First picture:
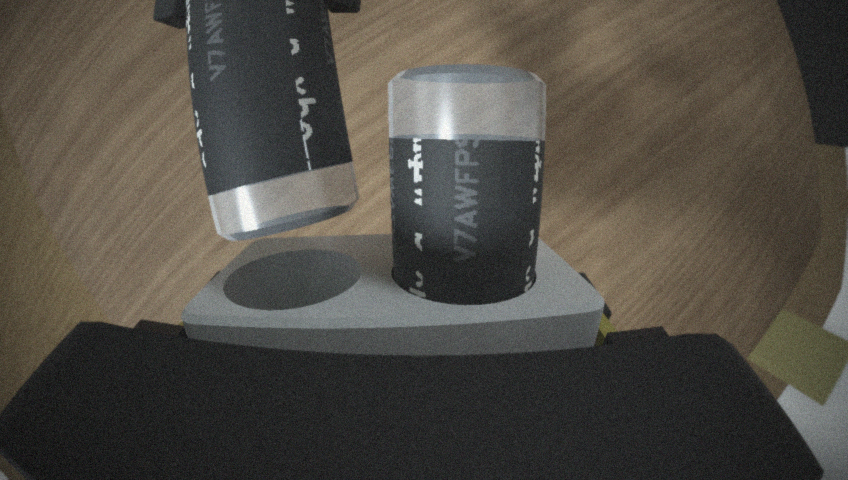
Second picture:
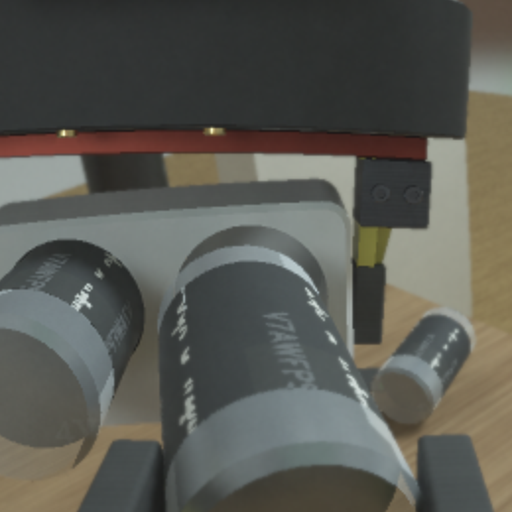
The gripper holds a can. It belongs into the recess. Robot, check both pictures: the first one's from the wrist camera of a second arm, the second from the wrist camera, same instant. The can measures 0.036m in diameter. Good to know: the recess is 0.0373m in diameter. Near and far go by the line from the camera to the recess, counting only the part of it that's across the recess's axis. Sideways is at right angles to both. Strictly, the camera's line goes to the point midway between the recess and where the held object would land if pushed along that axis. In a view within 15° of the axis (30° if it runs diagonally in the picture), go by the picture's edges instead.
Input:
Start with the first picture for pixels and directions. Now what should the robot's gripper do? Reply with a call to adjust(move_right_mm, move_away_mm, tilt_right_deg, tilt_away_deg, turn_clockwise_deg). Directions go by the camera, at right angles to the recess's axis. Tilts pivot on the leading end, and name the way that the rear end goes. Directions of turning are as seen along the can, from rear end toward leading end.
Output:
adjust(-1.4, 1.7, 7, -8, 0)
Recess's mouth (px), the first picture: (291, 274)
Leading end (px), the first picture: (289, 221)
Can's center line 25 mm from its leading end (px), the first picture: (269, 120)
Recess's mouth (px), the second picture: (250, 300)
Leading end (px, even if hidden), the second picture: (239, 319)
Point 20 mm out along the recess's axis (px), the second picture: (247, 333)
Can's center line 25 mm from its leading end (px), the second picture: (255, 378)
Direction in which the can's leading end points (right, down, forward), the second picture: [-0.27, -0.49, 0.83]
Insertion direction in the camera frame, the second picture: [-0.12, -0.42, 0.90]
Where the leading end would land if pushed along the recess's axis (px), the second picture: (242, 296)
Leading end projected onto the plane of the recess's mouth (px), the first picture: (297, 276)

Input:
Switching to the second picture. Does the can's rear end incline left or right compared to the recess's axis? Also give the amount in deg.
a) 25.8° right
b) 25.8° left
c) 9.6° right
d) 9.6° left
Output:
c
